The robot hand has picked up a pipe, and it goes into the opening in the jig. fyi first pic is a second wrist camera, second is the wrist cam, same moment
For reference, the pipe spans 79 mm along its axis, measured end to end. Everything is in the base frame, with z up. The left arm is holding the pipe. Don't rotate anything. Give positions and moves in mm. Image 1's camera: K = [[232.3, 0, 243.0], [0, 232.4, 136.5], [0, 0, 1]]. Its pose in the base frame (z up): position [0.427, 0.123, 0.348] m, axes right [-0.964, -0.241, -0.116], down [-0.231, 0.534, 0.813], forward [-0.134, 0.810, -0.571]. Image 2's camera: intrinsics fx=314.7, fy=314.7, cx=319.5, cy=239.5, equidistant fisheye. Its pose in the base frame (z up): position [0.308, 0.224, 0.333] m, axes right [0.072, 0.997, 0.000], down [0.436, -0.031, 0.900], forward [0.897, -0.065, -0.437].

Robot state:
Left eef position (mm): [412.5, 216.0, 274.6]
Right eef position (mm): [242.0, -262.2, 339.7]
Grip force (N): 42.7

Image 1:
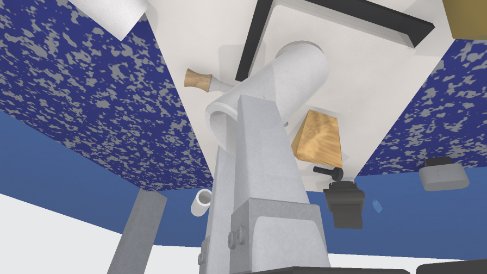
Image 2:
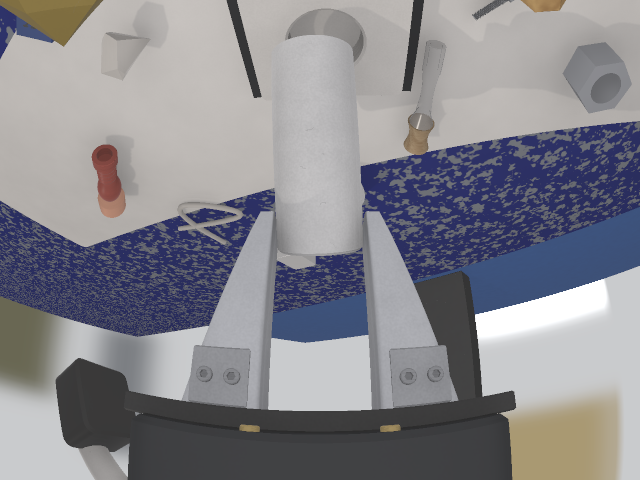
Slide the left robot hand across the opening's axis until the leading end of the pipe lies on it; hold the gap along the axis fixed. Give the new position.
[414.3, 221.6, 274.6]
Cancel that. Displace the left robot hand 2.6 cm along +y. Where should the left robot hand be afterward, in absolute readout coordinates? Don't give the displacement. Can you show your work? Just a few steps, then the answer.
Now at [412.5, 216.0, 274.6]
Move by [0.0, 26.0, 0.0]
x: 412.5 + 0.0 = 412.5
y: 216.0 + 26.0 = 242.0
z: 274.6 + 0.0 = 274.6
=> [412.5, 242.0, 274.6]
